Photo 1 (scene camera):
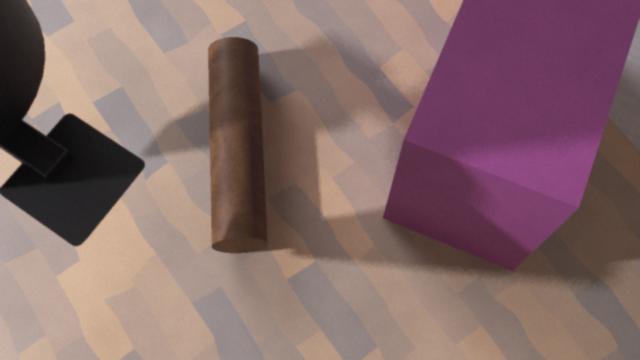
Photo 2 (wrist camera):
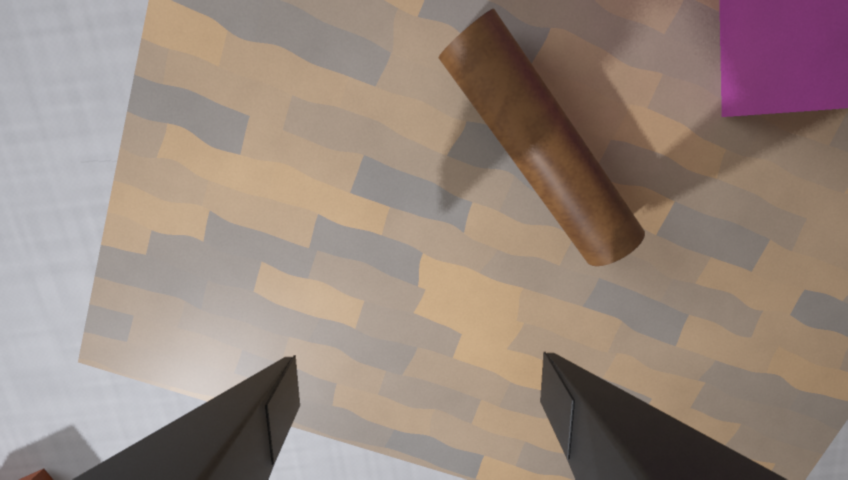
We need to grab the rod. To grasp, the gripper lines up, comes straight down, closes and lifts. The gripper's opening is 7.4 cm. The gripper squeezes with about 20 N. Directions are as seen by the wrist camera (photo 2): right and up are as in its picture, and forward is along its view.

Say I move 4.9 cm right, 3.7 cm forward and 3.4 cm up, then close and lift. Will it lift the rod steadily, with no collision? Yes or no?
No

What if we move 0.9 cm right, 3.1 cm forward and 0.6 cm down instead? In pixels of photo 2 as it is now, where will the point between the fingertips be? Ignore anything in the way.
(445, 368)

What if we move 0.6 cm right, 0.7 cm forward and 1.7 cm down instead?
(439, 425)

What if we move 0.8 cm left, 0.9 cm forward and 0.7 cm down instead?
(396, 390)

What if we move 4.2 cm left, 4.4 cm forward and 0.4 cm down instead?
(320, 353)

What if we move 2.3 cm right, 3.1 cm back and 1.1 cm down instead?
(520, 472)

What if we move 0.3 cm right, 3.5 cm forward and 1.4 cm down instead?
(428, 384)

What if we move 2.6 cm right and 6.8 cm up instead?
(506, 154)
